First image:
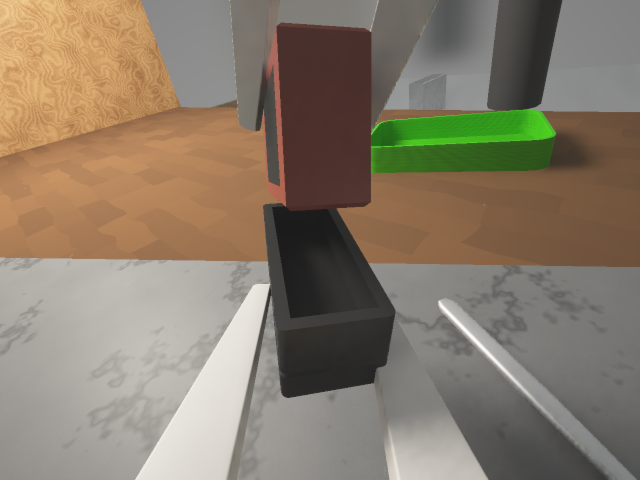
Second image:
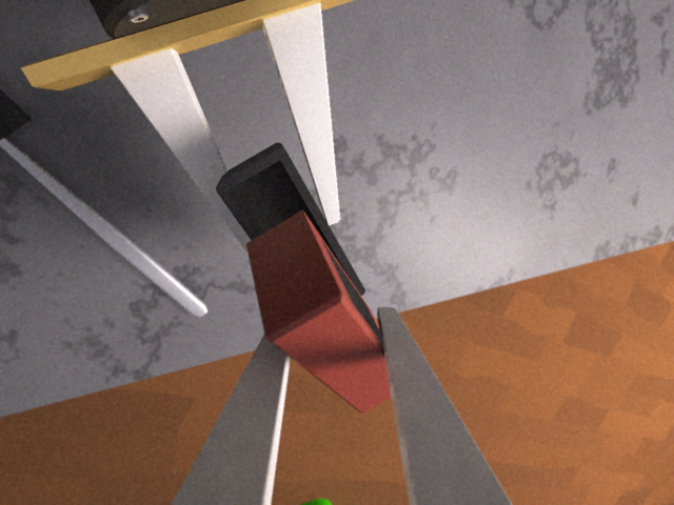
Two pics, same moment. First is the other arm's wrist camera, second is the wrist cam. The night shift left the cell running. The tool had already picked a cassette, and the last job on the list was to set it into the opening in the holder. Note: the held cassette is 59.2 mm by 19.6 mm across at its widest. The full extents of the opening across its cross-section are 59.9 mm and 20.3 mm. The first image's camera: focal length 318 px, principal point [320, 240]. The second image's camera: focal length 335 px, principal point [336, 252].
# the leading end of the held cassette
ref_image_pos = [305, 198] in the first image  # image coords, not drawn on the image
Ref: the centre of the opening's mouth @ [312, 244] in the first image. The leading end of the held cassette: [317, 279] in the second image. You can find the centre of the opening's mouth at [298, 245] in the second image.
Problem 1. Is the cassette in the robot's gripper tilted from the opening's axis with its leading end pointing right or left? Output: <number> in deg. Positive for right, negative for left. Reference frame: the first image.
1.9
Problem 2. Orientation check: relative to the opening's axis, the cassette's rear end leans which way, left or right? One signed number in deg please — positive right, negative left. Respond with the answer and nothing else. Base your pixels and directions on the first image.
-1.9
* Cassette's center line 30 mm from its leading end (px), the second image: [345, 348]
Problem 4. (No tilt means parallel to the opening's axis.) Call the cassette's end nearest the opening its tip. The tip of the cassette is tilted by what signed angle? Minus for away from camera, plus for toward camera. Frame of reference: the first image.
+17.4°
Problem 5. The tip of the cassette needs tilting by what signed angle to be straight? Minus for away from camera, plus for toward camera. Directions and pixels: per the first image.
-17.4°
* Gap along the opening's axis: 10.7 mm
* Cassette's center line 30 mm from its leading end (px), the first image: [301, 95]
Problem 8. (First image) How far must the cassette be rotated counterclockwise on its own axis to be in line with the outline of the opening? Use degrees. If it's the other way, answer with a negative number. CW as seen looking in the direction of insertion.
-2.0
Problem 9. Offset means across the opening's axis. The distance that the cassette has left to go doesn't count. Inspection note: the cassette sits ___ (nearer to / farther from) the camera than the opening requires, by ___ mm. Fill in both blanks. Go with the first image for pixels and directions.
Farther from, 10.3 mm
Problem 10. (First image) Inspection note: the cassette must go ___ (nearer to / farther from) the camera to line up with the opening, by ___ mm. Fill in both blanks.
Nearer to, 10.3 mm
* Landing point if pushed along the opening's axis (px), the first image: [306, 228]
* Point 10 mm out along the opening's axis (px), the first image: [312, 214]
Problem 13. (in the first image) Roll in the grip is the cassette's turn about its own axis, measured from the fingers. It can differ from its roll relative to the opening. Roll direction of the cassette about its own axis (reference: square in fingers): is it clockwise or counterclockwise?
Counterclockwise
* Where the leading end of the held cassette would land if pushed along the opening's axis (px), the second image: [313, 266]
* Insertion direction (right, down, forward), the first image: [-0.01, 0.87, 0.50]
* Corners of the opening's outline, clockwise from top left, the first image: [271, 207], [324, 203], [379, 306], [290, 318]
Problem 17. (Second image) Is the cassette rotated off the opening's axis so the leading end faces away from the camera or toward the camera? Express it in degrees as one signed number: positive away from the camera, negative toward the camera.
-17.2
